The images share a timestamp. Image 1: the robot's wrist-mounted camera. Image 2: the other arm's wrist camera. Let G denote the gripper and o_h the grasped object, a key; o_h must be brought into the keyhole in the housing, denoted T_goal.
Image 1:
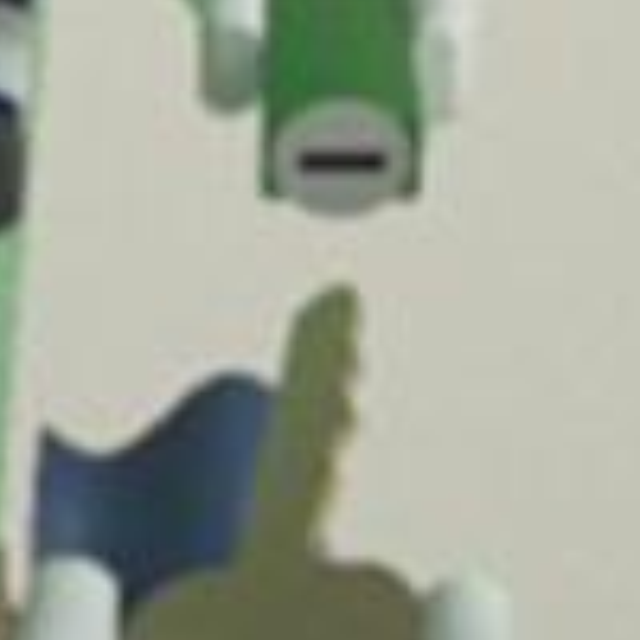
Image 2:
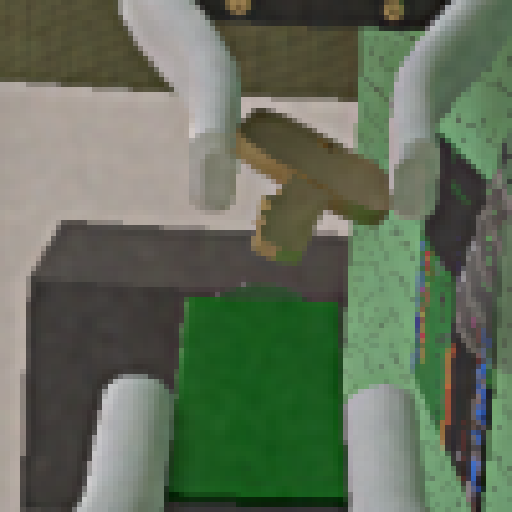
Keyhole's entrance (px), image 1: (341, 161)
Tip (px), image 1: (343, 291)
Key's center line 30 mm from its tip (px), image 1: (291, 547)
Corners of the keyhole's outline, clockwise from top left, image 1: (298, 149), (386, 150), (385, 173), (297, 171)
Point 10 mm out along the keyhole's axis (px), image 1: (345, 210)
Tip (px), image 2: (267, 249)
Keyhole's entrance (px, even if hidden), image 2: (261, 334)
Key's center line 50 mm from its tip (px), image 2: (318, 160)
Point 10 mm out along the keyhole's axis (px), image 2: (262, 286)
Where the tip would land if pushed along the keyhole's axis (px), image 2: (264, 349)
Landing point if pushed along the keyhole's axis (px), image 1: (336, 178)
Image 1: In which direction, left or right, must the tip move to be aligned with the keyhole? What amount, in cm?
Right, 0.07 cm
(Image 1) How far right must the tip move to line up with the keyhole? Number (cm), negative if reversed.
0.07
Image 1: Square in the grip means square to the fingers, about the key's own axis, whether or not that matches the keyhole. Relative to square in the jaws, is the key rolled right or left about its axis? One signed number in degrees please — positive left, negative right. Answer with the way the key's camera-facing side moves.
26
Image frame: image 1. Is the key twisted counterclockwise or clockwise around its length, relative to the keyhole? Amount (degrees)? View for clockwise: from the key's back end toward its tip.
Counterclockwise, 25°
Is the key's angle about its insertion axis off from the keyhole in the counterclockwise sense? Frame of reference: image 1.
Yes.
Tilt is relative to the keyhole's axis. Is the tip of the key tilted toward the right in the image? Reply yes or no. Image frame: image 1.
yes
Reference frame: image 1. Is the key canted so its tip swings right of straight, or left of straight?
Right
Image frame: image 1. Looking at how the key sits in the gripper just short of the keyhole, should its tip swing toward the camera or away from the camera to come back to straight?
Its tip should swing 15° away from the camera.
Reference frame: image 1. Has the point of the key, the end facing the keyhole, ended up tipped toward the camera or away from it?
Toward the camera
